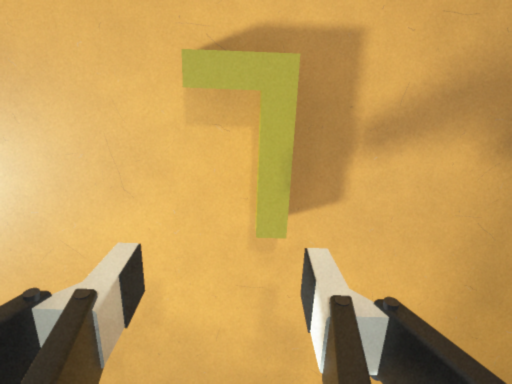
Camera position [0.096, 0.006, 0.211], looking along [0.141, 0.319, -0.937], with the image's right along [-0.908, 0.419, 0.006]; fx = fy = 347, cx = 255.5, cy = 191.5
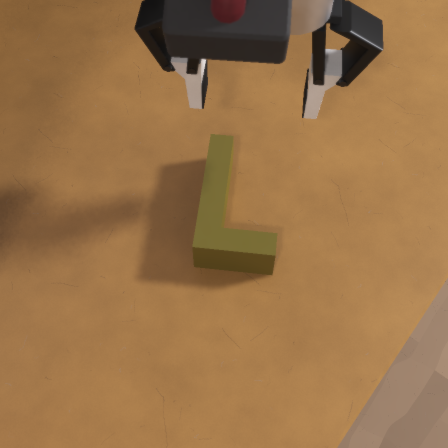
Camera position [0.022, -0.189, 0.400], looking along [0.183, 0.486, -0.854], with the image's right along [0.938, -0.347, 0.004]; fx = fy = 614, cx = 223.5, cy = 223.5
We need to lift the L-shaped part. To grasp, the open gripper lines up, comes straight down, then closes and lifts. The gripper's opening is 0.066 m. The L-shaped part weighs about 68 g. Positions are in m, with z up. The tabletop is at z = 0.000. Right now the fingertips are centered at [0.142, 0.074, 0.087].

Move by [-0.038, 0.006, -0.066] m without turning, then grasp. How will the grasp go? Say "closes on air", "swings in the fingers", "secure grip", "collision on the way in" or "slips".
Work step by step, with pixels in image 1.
Open fingertips: [238, 189] and [351, 192]
Their height above the table: 0.021 m
Way in: clear.
The fingers overlap it by 0.009 m from their tips.
Width at the pads: 0.021 m
Once gripped, the pads press on it head-on.
Weight: about 68 g
Center of mass: [261, 126], 0.037 m horizontally from the middle of where it's gripped
The pads can hold that.
Answer: secure grip
